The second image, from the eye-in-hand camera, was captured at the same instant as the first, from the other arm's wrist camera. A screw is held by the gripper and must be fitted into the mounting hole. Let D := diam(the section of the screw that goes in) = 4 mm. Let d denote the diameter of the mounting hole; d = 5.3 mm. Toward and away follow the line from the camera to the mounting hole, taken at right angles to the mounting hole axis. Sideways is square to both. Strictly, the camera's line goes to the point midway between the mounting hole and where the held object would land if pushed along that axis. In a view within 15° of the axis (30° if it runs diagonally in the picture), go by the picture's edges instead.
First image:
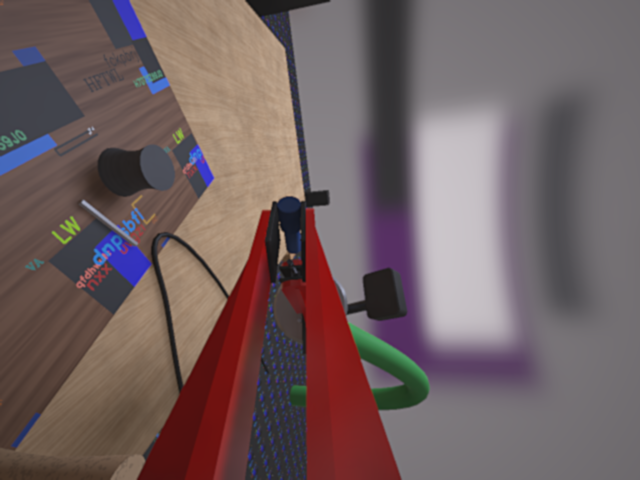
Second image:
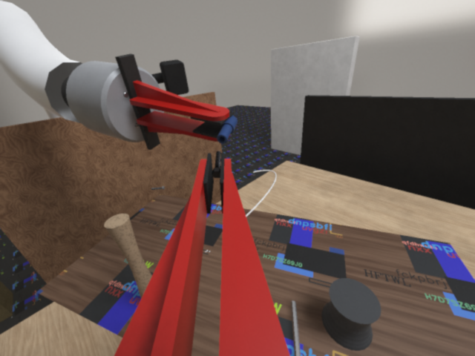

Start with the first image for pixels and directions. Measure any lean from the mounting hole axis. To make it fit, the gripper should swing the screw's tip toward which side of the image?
Right

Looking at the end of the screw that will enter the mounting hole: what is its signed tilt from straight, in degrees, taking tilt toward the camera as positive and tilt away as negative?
13°

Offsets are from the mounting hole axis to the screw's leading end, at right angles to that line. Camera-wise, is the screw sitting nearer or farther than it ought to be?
farther

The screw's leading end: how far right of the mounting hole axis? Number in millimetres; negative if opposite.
-3.4

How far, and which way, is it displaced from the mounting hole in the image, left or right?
3.4 mm left
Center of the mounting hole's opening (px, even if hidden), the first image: [293, 248]
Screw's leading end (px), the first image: [289, 261]
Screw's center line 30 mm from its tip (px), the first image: [296, 275]
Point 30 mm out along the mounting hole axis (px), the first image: [296, 274]
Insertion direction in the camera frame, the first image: [0.01, -0.62, -0.78]
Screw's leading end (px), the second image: [218, 152]
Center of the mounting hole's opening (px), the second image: [221, 139]
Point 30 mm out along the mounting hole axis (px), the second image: [211, 159]
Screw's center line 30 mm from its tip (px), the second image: [216, 174]
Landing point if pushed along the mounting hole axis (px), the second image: [223, 143]
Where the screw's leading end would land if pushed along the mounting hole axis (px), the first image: [287, 247]

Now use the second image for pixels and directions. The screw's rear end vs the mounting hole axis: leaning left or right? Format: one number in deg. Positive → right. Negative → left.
10

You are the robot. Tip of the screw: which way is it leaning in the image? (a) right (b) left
b
